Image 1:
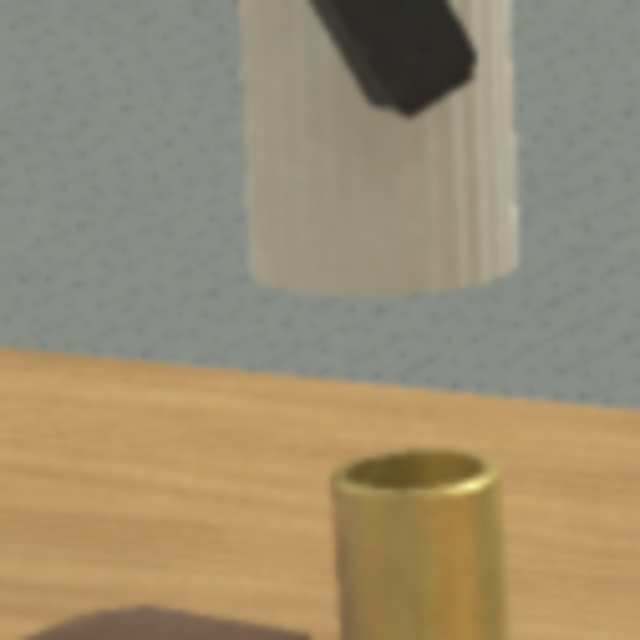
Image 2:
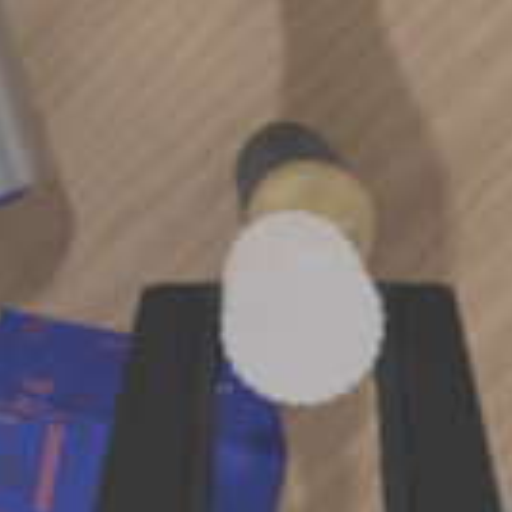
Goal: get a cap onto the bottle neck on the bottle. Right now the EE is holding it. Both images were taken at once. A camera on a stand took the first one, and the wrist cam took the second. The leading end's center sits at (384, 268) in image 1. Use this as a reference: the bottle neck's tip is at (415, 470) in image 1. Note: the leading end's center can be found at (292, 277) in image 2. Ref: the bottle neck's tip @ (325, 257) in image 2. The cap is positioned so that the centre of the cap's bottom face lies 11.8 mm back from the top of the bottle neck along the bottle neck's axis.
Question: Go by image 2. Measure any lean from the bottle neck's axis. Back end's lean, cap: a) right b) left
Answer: b
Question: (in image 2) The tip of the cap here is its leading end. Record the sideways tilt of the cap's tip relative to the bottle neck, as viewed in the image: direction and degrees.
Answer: Right, 2°
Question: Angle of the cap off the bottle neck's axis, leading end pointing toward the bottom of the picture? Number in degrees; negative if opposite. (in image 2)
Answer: 2
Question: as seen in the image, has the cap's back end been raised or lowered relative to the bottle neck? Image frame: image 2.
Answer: it's been raised.
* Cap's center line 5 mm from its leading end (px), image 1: (381, 189)
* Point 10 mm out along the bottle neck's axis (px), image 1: (406, 314)
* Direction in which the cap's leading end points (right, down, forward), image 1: [0.03, 0.99, 0.12]
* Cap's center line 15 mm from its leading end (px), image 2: (297, 304)
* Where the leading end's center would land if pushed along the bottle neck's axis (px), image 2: (286, 257)
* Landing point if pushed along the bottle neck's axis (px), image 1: (395, 450)
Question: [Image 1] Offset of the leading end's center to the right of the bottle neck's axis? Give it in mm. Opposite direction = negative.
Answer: -1.2
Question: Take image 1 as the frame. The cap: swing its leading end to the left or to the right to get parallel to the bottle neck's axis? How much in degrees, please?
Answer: 1° right
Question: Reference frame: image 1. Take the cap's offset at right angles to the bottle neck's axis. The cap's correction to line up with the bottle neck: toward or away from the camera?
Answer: Toward
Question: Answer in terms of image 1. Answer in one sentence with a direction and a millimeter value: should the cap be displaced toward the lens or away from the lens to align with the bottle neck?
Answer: It should be displaced 5.0 mm toward the lens.
